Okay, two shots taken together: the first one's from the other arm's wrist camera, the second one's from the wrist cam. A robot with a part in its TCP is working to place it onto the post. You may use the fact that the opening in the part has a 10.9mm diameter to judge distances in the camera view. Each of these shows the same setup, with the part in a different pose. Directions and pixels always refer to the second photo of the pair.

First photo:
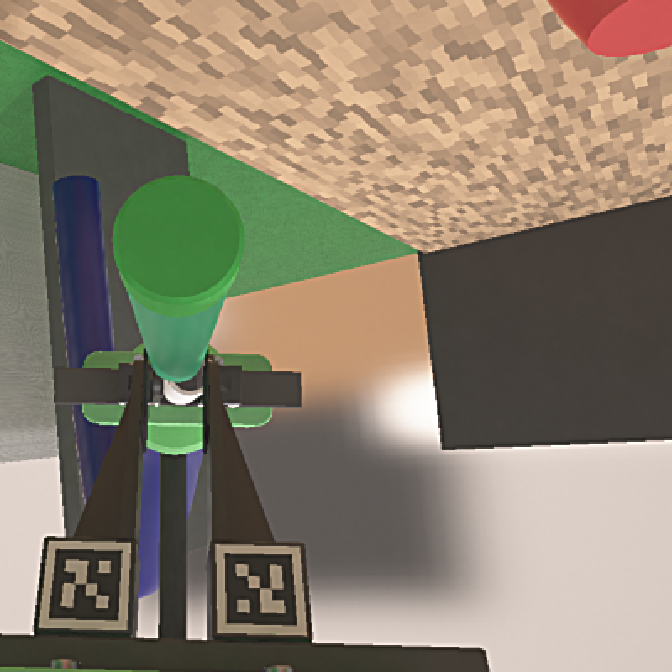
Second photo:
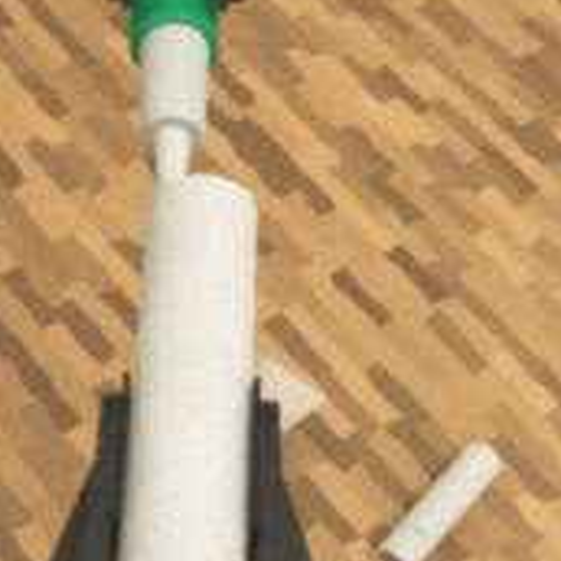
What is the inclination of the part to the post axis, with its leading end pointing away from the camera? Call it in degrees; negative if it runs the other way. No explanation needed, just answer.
-1
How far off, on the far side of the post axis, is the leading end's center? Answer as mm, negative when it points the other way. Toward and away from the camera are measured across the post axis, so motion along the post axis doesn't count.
-0.8
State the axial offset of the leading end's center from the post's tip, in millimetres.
1.6 mm

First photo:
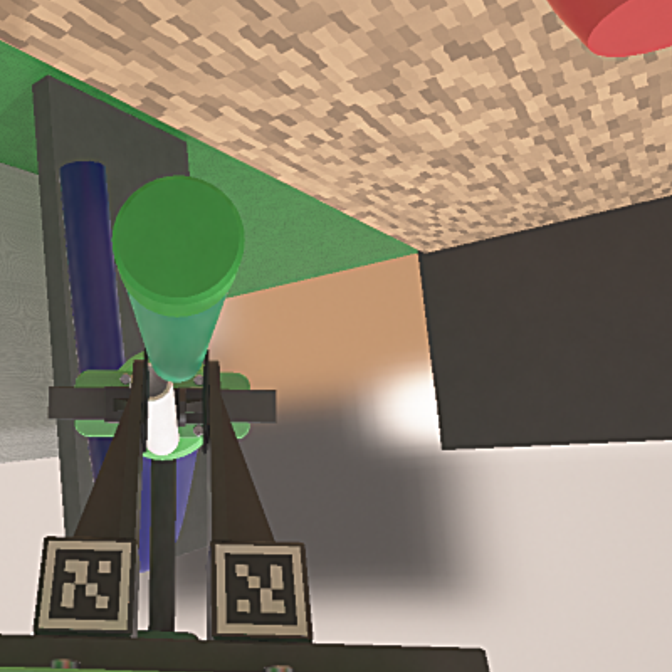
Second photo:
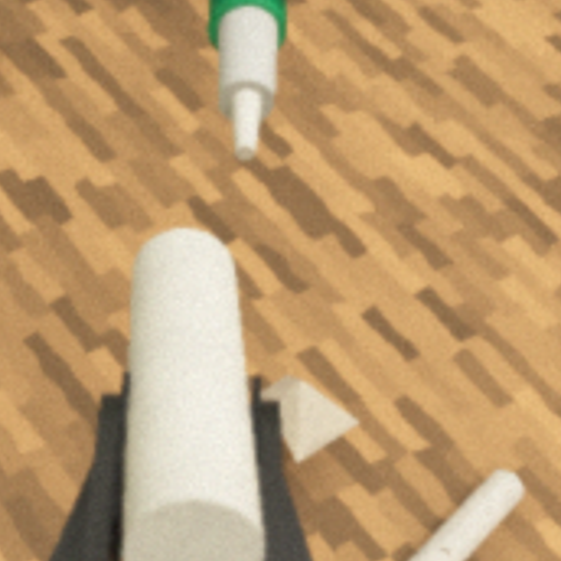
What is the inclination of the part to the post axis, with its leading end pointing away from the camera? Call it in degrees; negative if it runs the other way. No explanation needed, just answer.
19
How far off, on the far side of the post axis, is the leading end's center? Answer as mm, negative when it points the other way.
-1.7
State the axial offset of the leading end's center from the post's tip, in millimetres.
25.5 mm
